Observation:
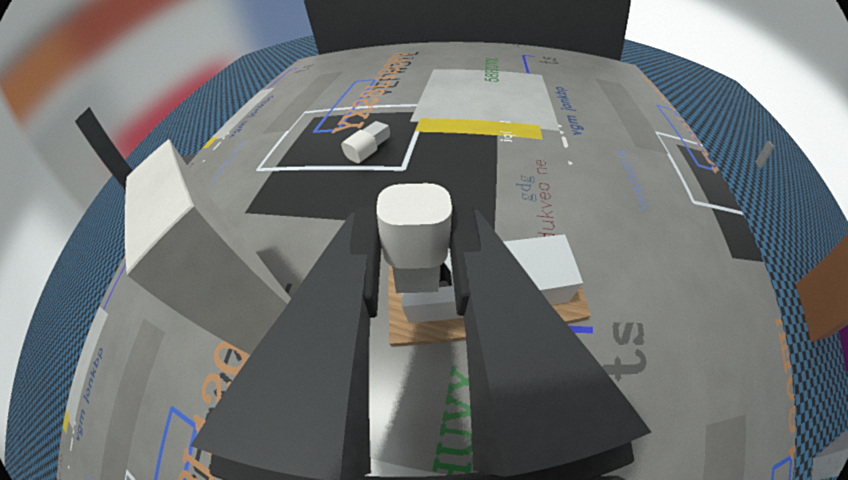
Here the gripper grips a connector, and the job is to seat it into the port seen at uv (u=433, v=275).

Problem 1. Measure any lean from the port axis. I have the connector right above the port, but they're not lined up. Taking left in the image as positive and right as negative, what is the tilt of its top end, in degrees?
-7°
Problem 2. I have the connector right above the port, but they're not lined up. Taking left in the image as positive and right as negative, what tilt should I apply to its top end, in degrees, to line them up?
7°
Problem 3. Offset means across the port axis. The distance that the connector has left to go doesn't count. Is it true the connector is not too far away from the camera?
Yes
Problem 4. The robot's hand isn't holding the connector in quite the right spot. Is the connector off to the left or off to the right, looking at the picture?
It's off to the left.
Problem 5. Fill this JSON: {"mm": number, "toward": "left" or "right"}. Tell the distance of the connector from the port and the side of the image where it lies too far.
{"mm": 7, "toward": "left"}
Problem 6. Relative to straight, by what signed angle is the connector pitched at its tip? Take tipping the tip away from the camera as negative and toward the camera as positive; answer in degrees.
+5°
